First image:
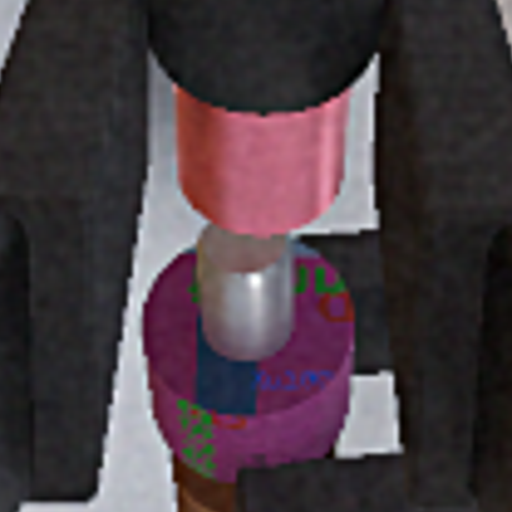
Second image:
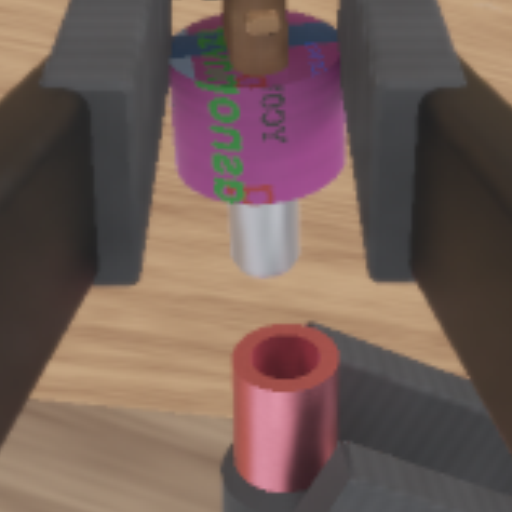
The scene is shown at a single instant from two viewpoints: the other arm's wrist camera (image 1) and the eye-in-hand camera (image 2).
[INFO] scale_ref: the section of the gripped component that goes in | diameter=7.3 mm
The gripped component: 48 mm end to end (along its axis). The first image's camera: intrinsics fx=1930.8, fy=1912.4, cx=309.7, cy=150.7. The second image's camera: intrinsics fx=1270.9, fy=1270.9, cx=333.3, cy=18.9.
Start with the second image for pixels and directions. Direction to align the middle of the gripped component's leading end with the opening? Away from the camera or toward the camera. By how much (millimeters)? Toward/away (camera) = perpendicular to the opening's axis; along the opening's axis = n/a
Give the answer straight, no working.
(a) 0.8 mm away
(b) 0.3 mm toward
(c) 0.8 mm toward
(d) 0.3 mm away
c
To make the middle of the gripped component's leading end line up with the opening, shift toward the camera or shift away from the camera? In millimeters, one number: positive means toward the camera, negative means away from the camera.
0.8
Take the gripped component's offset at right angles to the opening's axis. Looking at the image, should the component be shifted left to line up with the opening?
No
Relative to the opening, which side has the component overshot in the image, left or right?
Left
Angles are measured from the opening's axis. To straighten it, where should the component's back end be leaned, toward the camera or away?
It should be leaned away from the camera.
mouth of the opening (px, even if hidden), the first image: (260,166)
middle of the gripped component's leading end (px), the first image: (244,239)
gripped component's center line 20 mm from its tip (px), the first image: (249,365)
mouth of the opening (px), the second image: (285,356)
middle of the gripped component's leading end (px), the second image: (266,260)
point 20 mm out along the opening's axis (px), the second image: (285,197)
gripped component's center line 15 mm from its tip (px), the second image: (259,136)
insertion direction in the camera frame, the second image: [-0.01, 0.92, 0.40]
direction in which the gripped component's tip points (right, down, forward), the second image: [0.02, 0.90, 0.43]
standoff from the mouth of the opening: 11.9 mm
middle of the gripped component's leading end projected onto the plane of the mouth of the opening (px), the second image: (266,352)
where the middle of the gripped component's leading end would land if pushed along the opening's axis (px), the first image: (245,144)
